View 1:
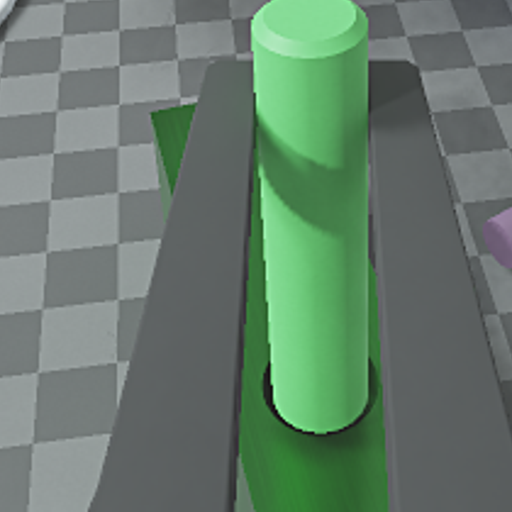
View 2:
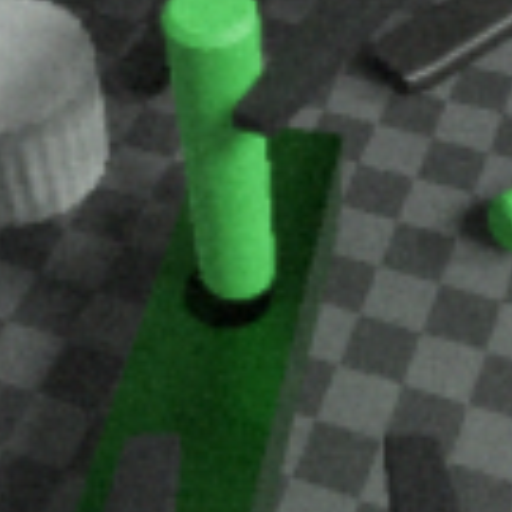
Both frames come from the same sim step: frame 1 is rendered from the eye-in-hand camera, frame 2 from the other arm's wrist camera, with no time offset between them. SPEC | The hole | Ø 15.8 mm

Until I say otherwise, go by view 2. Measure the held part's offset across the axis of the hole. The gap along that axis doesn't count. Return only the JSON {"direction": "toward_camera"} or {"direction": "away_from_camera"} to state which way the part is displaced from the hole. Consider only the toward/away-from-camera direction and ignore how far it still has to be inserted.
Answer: {"direction": "away_from_camera"}
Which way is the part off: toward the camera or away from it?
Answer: Away from the camera, 3 mm.
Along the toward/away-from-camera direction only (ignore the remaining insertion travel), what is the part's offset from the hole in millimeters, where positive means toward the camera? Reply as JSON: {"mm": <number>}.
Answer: {"mm": -3}
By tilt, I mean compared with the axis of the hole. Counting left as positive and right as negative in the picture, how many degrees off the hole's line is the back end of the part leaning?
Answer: 1.8°
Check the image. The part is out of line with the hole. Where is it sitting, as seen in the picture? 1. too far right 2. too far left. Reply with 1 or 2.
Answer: 1
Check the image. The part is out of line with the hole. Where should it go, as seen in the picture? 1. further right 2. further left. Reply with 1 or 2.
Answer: 2
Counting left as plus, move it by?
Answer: 2 mm
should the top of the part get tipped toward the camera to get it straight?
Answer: no
